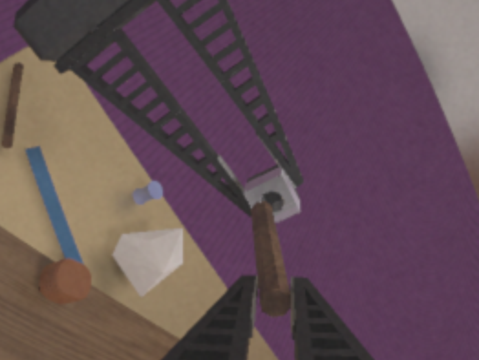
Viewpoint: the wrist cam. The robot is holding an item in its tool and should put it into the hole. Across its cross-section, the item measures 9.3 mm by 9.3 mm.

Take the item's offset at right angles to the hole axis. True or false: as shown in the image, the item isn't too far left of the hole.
False
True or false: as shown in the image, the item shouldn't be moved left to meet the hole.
True
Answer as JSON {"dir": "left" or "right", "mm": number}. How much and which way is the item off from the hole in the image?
{"dir": "left", "mm": 3.9}
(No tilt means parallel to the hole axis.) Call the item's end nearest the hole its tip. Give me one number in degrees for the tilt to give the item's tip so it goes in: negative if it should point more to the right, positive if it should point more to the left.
-6°
